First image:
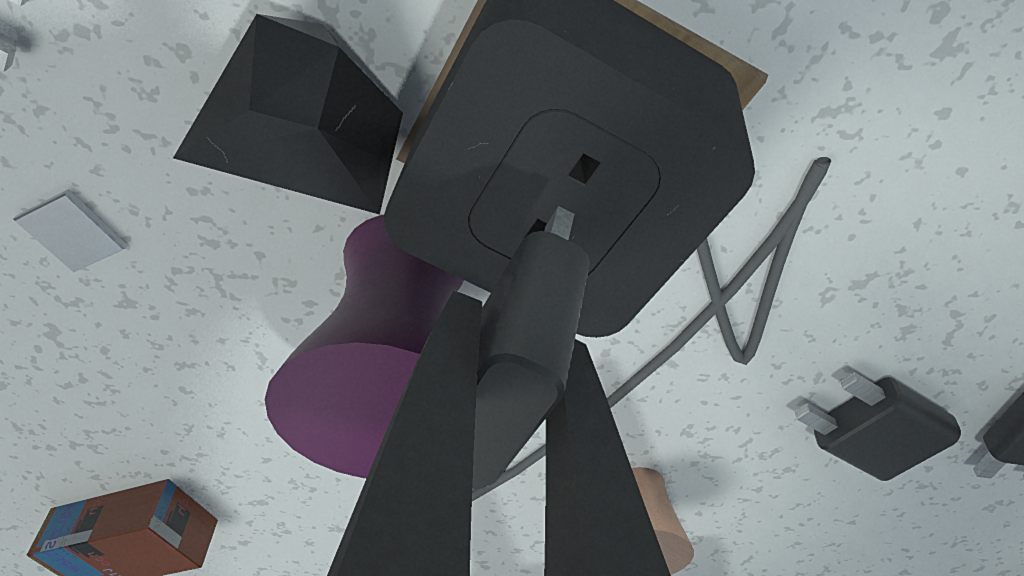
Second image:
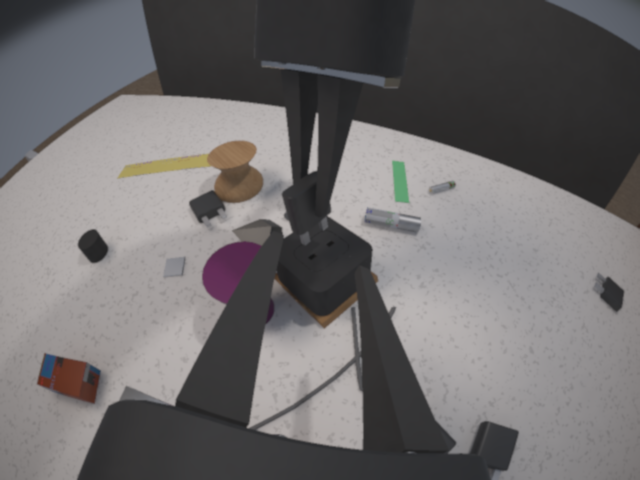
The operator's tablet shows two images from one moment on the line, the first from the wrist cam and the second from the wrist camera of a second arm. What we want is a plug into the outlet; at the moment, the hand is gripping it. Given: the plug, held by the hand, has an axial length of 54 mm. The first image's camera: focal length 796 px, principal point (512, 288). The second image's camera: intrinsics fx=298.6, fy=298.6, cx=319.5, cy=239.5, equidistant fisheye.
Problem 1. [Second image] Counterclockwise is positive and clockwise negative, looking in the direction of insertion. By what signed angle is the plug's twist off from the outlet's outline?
+4°
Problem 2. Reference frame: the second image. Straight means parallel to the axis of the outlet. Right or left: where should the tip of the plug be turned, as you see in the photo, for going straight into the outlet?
left
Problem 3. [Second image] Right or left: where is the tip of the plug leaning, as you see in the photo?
right
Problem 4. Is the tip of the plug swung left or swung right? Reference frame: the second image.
It's swung right.
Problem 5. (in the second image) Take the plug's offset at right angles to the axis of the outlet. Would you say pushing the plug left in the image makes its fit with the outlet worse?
Yes
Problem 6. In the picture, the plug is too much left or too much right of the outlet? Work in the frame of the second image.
Too much left
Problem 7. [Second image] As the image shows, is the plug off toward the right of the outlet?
No
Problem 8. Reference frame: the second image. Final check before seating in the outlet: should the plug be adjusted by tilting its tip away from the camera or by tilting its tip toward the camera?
It should be adjusted by tilting its tip 2° away from the camera.
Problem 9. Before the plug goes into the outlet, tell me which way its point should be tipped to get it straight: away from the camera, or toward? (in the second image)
Away
